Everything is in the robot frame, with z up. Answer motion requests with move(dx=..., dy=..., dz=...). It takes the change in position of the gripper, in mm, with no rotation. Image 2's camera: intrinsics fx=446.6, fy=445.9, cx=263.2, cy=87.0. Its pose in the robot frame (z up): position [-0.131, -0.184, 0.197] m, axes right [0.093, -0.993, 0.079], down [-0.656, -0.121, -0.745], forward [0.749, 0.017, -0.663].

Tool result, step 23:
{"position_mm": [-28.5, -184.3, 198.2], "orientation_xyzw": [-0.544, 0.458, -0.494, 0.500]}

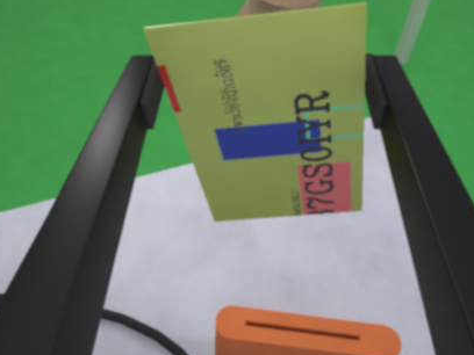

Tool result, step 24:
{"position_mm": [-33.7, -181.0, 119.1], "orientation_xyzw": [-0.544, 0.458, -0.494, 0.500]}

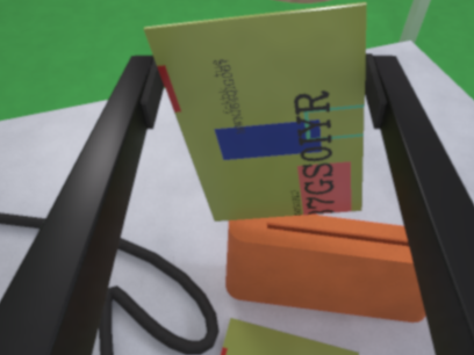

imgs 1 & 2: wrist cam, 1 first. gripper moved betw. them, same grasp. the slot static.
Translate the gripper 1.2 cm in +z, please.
move(dx=0.0, dy=0.0, dz=12.0)
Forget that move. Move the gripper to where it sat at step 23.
move(dx=5.2, dy=-3.3, dz=79.1)
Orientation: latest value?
[-0.544, 0.458, -0.494, 0.500]
